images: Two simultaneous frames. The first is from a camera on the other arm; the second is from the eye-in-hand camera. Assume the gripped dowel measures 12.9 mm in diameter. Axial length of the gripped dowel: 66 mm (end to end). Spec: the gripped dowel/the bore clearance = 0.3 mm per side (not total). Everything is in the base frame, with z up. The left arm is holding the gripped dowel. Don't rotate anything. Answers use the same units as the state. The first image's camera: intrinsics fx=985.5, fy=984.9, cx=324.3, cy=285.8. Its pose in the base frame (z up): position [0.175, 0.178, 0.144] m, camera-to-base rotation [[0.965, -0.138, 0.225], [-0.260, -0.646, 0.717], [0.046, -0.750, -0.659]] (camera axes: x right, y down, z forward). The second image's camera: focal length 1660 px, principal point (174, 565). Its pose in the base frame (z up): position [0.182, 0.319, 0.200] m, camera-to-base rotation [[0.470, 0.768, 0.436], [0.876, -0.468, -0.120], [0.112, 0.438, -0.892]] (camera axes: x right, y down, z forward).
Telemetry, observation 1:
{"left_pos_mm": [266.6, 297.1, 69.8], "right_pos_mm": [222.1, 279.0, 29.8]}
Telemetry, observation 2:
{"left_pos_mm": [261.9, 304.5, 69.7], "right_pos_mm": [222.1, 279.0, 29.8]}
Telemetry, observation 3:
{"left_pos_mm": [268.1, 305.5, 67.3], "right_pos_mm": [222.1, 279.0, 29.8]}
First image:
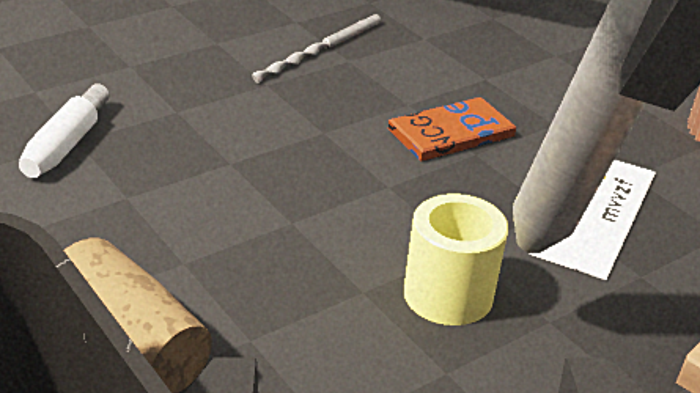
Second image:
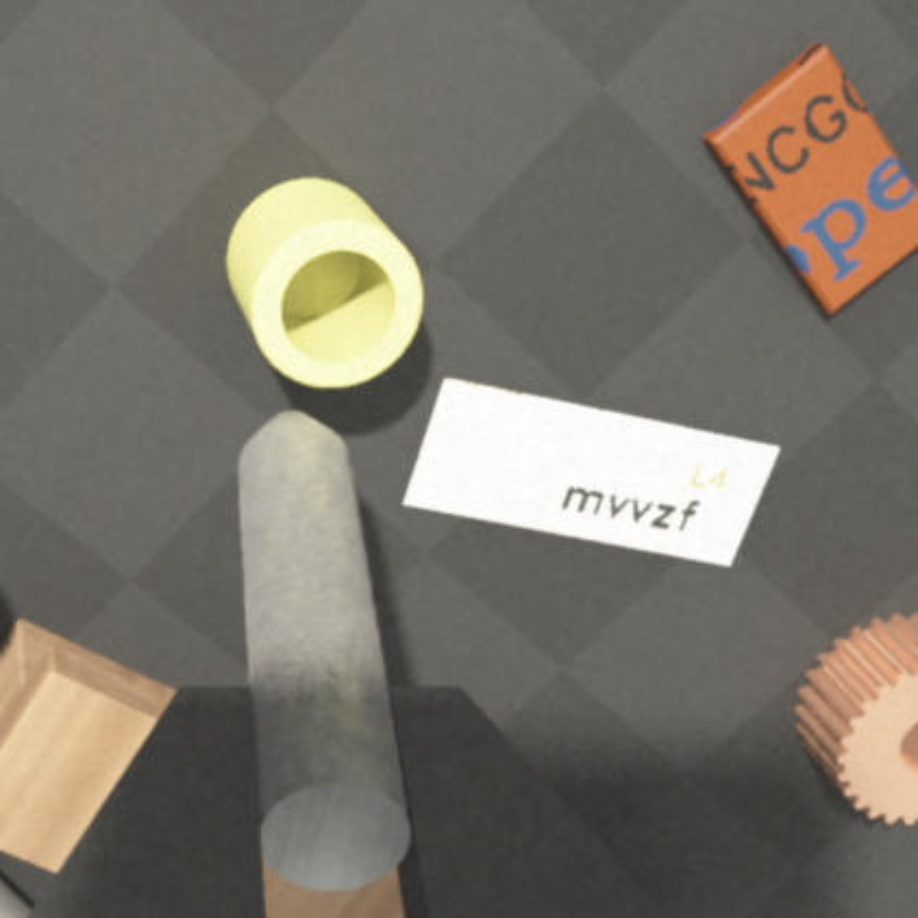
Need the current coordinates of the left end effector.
[268.1, 305.5, 67.3]

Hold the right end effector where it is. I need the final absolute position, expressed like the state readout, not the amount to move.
[222.1, 279.0, 29.8]
